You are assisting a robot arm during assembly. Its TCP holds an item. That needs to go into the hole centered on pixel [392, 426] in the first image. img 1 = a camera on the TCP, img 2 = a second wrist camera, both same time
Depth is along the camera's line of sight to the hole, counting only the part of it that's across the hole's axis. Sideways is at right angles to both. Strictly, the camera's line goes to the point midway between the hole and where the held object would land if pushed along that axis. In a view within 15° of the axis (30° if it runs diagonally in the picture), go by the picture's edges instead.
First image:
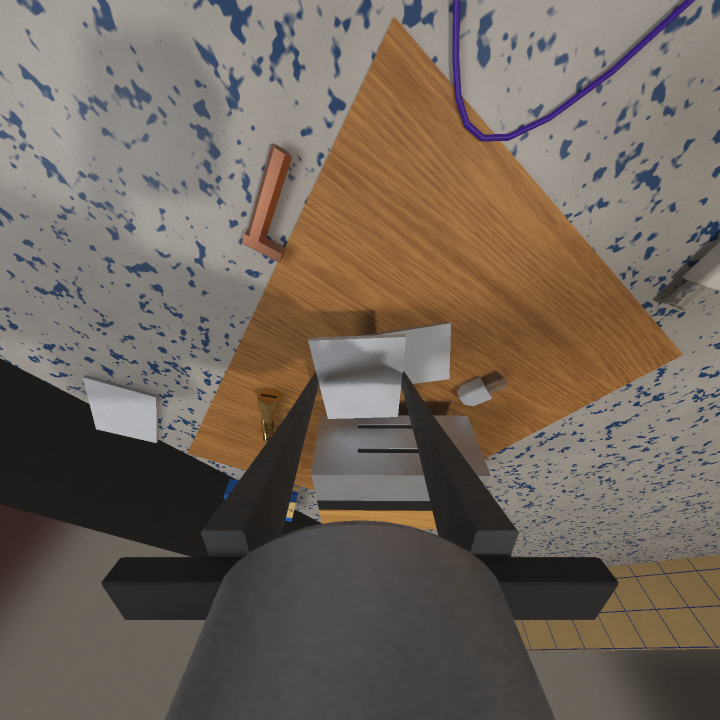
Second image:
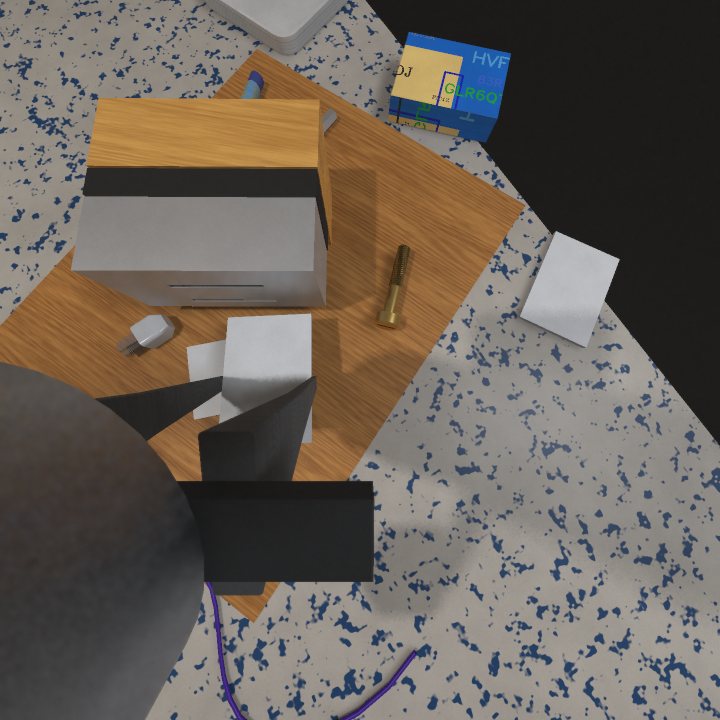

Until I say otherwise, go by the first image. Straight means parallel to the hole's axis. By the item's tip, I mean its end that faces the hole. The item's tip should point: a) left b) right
a

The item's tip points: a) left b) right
b

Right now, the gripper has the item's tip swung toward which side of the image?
Right

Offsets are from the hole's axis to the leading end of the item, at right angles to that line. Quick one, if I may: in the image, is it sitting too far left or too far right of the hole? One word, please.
left

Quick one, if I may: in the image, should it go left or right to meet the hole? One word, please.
right

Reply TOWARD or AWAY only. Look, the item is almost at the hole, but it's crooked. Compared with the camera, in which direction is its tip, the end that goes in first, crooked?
AWAY
